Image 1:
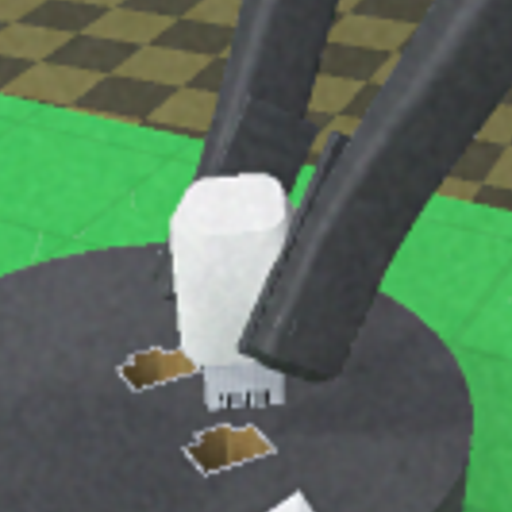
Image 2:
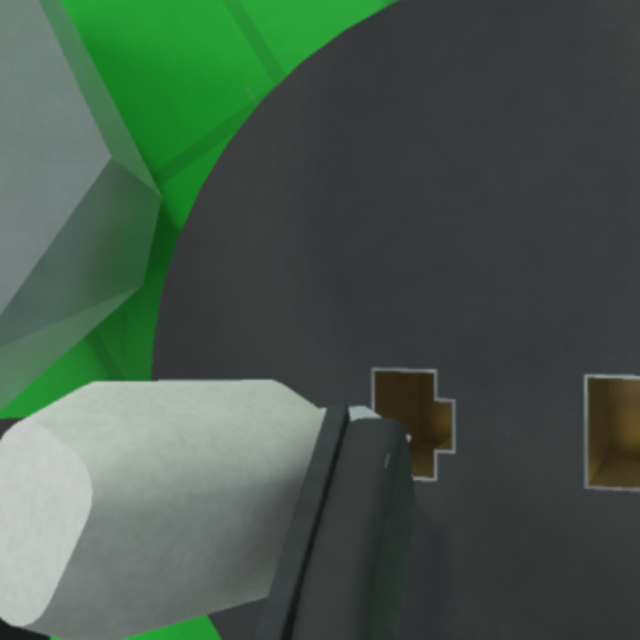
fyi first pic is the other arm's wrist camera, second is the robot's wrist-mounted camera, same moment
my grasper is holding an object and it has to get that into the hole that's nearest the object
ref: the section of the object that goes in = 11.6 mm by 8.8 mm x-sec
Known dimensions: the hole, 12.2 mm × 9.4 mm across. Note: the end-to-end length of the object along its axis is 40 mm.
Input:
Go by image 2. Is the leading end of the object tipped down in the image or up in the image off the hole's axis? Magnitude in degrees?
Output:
Down, 10°

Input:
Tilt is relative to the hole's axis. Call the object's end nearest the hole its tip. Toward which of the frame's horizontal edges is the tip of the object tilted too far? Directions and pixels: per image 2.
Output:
Toward the bottom edge

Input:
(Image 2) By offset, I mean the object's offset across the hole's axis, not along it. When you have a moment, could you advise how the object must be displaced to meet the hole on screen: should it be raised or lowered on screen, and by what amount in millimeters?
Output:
Raised, 2 mm

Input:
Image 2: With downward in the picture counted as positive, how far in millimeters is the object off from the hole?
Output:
+2 mm

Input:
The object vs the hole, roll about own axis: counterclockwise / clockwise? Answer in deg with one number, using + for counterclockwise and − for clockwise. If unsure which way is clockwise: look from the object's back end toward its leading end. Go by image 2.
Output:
-24

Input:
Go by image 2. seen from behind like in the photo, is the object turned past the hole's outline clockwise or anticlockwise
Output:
clockwise
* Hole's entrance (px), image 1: [228, 449]
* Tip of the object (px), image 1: [243, 390]
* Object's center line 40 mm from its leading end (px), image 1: [234, 204]
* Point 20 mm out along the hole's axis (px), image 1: [228, 344]
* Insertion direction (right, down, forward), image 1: [0.03, 0.82, 0.58]
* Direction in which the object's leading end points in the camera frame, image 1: [0.07, 0.62, 0.78]
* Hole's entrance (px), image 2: [404, 424]
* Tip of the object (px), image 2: [366, 470]
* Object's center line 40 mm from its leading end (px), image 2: [24, 521]
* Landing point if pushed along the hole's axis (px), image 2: [402, 445]
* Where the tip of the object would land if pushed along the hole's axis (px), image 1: [243, 445]
